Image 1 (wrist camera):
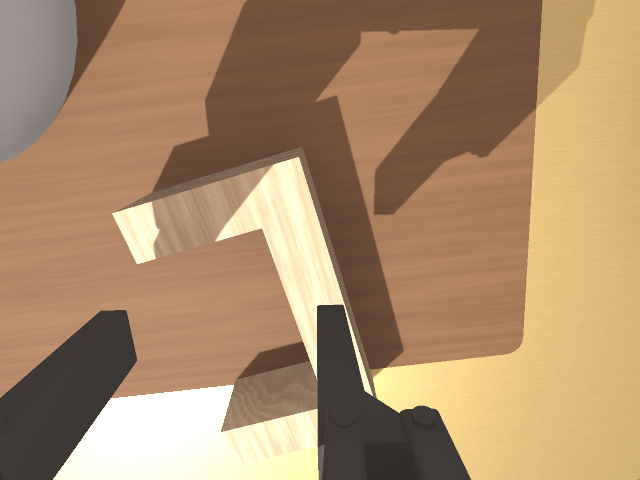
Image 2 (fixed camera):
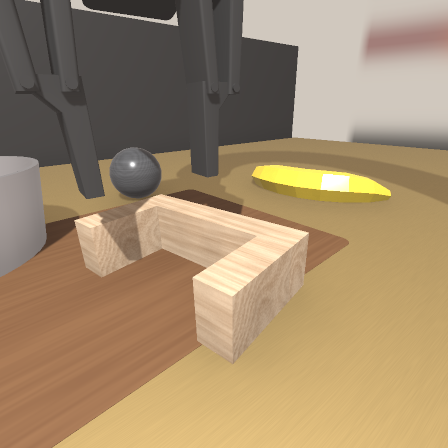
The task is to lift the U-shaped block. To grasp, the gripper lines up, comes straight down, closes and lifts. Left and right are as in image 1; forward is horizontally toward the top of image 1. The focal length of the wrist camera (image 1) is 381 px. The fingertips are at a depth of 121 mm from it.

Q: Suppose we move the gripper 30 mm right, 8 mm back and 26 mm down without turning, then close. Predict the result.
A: It's held firmly, and lifts cleanly.

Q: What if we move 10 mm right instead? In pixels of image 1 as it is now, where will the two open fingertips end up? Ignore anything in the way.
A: [164, 336] and [349, 331]

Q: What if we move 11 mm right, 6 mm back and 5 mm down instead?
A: [173, 343] and [349, 338]

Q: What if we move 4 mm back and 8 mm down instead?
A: [144, 331] and [317, 327]

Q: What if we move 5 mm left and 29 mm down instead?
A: [154, 293] and [305, 290]
